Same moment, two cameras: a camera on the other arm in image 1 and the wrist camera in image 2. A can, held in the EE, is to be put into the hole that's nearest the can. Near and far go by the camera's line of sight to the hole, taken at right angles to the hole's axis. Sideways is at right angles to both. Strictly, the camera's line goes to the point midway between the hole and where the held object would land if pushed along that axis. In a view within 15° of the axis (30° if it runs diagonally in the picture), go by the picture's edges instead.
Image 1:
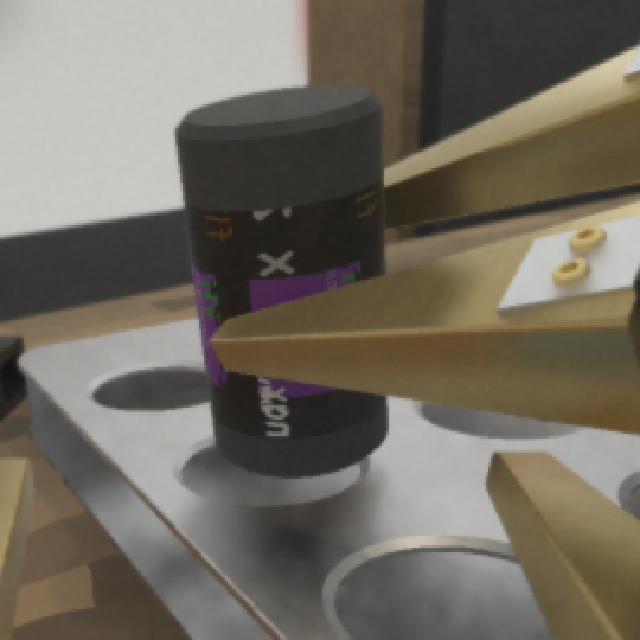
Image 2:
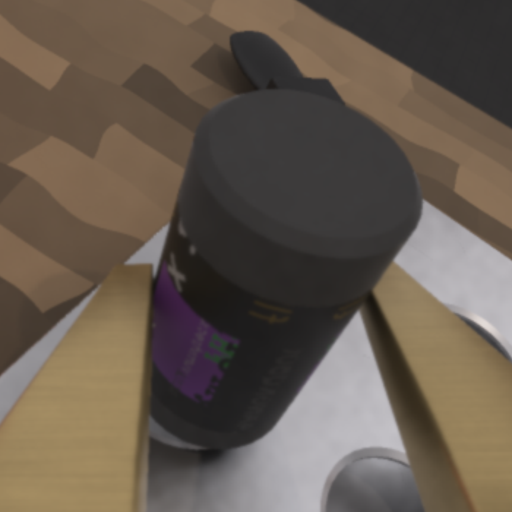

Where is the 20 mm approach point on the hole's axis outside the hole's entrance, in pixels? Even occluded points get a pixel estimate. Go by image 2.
(213, 322)

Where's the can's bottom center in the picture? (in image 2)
(209, 378)

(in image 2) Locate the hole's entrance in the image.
(185, 365)

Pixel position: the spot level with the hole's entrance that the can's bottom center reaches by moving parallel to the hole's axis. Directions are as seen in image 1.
(300, 459)

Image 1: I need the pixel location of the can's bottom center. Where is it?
(300, 438)

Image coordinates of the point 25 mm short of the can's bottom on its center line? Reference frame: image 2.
(237, 319)

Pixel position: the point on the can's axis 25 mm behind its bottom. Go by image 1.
(292, 334)

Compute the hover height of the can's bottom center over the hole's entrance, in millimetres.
5.0

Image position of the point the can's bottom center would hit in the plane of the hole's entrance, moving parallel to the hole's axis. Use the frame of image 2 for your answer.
(202, 388)

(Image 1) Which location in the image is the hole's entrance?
(269, 462)

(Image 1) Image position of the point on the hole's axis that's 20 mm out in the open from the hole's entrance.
(267, 378)

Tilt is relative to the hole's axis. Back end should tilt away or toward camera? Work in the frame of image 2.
away

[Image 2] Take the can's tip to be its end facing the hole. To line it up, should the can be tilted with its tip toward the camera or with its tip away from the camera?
Tilt it 4° with its tip toward the camera.

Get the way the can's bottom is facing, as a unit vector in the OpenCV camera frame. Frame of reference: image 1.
[0.15, 0.84, 0.52]

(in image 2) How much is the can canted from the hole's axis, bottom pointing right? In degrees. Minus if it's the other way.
6

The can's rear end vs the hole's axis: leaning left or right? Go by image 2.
Left

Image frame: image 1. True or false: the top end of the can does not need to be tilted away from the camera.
False

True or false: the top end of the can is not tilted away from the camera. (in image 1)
True

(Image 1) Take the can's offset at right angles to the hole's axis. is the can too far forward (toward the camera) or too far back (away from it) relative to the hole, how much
too far back, 1.3 mm
